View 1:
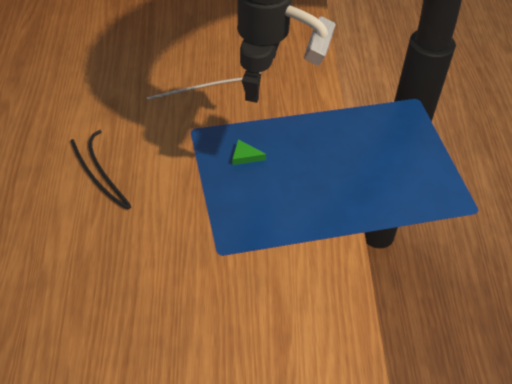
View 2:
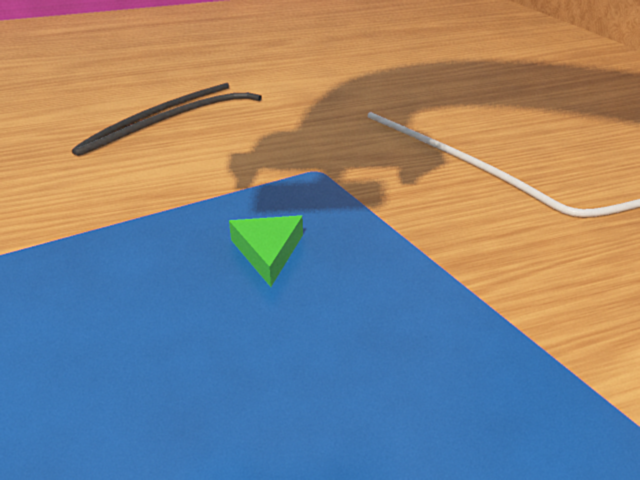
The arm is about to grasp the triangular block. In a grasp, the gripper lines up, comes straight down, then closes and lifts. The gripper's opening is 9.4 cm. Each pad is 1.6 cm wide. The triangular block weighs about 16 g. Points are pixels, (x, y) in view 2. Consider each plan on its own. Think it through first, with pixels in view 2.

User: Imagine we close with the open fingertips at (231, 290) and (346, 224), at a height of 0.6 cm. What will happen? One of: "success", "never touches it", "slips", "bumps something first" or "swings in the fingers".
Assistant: Way in: clear.
The fingers overlap it by 0.9 cm from their tips.
Width at the pads: 2.2 cm
Once gripped, the pads press on it about 25° from head-on.
Weight: about 16 g
Center of mass: (267, 243), 2.1 cm horizontally from the middle of where it's gripped
The pads can hold that.
Answer: success

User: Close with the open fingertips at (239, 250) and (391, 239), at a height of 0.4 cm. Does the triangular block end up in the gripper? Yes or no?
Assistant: Way in: a finger hits the triangular block at (237, 230).
Answer: No
